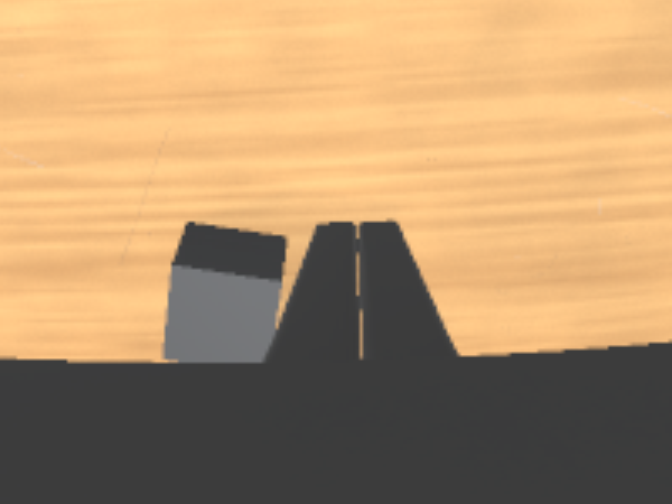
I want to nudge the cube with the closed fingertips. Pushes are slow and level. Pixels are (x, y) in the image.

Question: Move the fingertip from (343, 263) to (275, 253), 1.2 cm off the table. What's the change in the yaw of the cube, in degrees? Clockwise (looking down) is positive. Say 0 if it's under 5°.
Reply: -22
